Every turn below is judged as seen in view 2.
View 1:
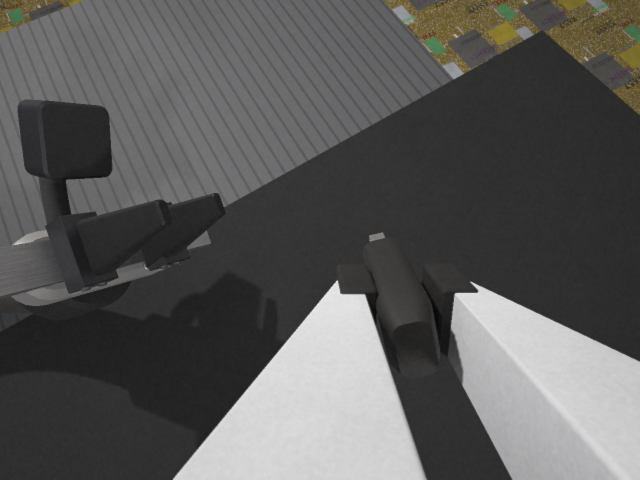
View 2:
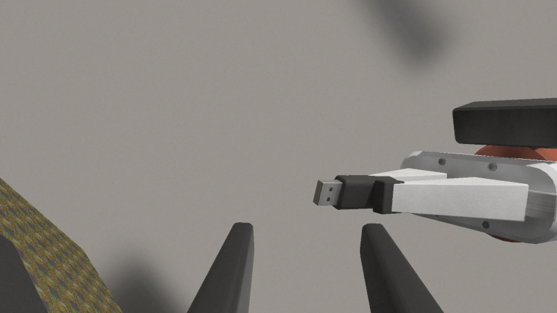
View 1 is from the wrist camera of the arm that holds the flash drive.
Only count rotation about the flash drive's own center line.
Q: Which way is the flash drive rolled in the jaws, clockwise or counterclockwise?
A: clockwise
